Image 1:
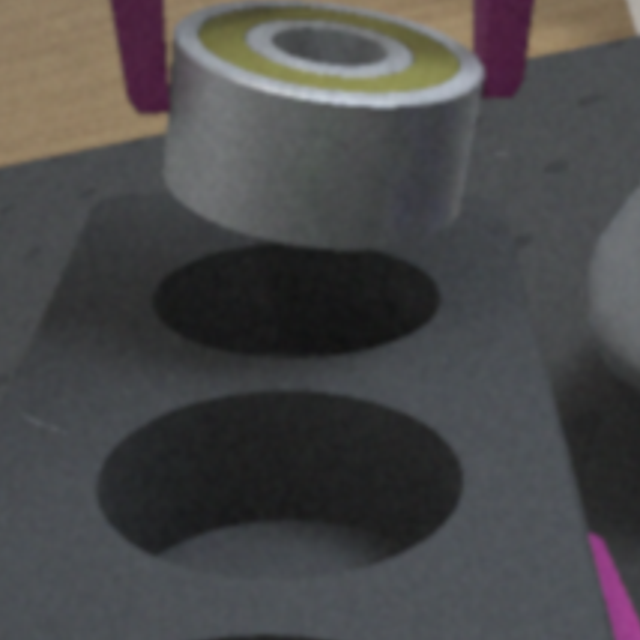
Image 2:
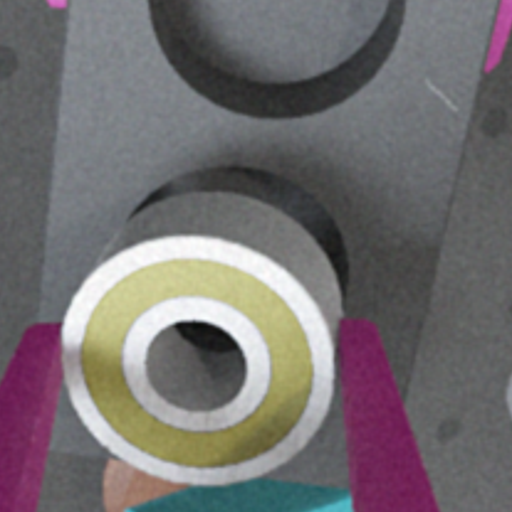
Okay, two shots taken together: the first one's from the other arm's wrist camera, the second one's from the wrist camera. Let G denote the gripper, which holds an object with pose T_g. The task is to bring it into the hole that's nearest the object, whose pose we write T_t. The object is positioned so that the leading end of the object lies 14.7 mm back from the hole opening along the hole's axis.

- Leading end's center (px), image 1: [312, 183]
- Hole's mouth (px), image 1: [297, 294]
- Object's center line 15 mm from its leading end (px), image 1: [328, 56]
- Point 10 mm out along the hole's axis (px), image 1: [295, 216]
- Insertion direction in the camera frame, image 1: [0.00, 0.89, 0.45]
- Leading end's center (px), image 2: [215, 309]
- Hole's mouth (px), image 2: [231, 274]
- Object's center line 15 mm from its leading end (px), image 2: [197, 361]
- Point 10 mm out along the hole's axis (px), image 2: [229, 307]
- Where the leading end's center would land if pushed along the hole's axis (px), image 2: [219, 260]
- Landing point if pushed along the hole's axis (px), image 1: [314, 302]
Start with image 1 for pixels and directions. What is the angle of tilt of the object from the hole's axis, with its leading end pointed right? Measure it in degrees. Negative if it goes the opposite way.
-7.2
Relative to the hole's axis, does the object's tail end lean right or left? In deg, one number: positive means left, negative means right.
-7.2
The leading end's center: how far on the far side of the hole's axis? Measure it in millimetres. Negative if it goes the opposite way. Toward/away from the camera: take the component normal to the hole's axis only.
-2
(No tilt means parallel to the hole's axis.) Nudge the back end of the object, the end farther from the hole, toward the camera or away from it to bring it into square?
Away from it
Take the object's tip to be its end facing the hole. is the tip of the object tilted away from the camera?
yes
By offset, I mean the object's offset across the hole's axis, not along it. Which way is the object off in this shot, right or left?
It's off to the right.
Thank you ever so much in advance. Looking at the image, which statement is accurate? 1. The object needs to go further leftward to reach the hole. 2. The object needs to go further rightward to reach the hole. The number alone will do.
1
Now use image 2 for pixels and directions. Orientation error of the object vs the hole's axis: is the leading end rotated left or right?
Right
